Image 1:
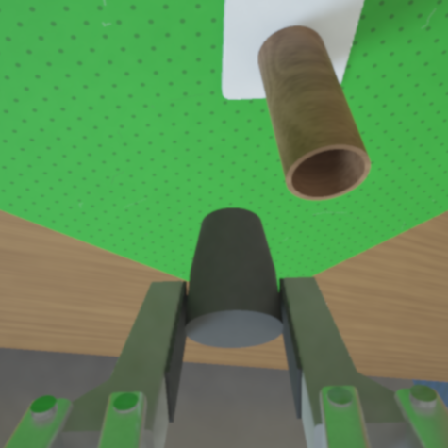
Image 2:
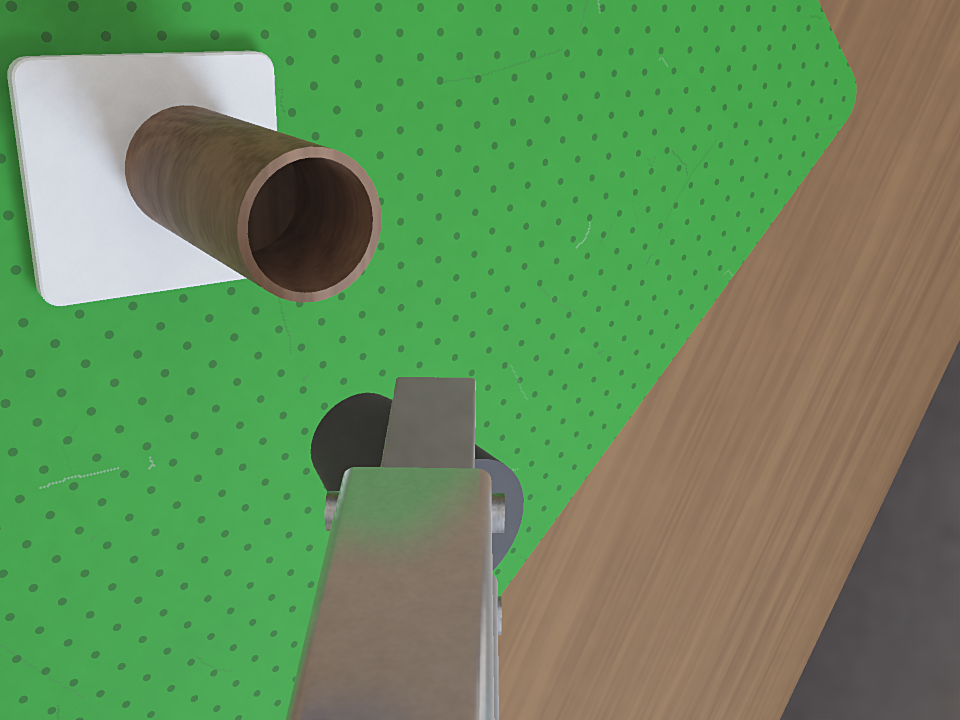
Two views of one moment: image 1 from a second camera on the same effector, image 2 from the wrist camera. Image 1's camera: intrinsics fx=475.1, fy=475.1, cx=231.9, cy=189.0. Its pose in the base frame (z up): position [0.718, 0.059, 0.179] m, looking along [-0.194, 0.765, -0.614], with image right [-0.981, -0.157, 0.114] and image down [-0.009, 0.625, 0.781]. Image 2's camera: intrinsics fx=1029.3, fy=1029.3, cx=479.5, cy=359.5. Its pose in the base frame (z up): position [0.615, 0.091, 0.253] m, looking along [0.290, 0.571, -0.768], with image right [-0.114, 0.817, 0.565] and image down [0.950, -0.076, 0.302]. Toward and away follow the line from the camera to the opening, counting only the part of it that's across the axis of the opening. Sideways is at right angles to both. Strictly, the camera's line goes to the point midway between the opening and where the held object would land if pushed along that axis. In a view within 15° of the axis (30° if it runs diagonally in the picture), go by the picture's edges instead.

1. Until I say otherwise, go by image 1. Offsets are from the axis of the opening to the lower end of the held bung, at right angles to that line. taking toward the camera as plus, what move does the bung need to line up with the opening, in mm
-11.2 mm
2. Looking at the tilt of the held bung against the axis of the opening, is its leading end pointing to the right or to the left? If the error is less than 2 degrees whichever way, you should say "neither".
Right
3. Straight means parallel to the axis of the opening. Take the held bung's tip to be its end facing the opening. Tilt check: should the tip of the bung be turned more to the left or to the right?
left
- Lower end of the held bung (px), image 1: [231, 225]
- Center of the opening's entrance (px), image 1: [328, 174]
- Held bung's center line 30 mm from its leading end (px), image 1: [233, 314]
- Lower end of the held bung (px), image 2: [356, 439]
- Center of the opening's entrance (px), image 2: [312, 226]
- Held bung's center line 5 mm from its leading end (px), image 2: [369, 451]
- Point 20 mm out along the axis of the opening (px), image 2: [362, 249]
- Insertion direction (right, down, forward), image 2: [-0.56, -0.30, 0.77]
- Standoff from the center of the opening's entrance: 19.8 mm
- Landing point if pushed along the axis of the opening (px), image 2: [311, 404]
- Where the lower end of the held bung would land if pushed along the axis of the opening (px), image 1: [225, 177]
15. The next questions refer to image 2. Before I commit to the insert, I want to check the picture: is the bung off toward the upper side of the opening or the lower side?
It's off toward the lower side in the picture.
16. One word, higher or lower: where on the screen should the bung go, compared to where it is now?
higher
